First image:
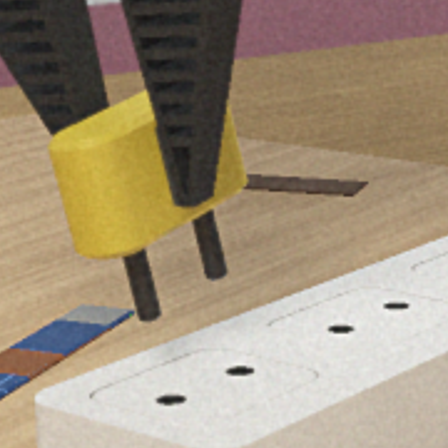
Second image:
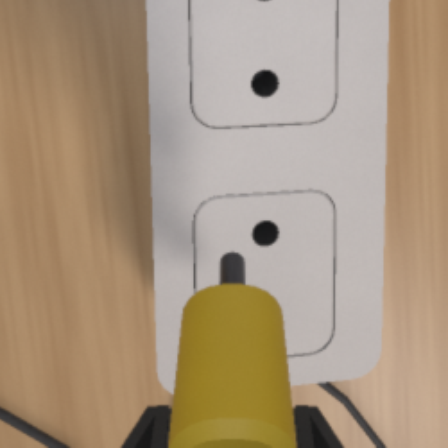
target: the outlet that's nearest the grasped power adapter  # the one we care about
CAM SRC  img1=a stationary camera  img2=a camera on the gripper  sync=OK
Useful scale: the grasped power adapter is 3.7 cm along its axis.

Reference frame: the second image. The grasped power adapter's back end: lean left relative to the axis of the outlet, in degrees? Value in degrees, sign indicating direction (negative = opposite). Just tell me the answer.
9
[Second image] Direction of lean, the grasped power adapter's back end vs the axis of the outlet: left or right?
left
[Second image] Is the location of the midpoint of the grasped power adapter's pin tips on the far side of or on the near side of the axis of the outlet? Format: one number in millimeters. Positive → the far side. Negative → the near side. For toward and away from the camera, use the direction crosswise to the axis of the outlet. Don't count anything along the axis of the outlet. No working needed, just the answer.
-6
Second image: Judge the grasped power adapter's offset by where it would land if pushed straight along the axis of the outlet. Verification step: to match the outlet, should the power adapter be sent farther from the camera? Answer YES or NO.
YES
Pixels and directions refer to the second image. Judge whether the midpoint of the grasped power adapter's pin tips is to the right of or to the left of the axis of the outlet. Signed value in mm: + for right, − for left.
-7
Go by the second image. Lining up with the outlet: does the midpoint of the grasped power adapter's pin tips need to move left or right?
right
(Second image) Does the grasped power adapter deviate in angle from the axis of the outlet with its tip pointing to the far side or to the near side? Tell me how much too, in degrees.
near side, 8 deg
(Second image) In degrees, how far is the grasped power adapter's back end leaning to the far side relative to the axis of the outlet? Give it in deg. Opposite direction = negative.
8
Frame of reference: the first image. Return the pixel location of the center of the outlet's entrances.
[206, 385]
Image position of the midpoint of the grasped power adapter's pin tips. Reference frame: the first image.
[184, 297]
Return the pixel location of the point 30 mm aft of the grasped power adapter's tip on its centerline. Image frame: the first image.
[146, 144]
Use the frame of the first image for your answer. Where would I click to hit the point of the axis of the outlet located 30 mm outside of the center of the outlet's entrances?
[202, 225]
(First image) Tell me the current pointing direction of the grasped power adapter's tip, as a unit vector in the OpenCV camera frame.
[0.20, 0.94, 0.28]
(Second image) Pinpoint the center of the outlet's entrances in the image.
[265, 277]
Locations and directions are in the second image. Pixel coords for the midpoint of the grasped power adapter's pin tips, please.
[232, 305]
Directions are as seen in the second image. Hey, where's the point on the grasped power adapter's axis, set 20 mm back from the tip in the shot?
[232, 412]
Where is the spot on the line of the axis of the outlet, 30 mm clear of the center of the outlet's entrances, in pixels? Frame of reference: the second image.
[300, 390]
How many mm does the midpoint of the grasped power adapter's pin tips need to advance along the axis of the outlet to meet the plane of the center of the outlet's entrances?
14 mm
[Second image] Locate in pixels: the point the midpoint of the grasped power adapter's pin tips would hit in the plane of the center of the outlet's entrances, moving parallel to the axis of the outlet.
[223, 261]
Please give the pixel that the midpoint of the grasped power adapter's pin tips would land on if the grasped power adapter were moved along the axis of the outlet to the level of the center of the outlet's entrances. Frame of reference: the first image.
[186, 369]
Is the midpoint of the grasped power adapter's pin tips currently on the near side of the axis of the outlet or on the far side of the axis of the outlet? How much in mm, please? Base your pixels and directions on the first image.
far side, 9 mm
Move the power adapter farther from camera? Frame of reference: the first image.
No
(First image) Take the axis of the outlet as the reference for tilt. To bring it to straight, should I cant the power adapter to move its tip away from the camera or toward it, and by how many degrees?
Tip toward the camera, 3°
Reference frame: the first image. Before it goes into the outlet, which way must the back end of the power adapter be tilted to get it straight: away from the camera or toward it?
The back end must be tilted 3° away from the camera.
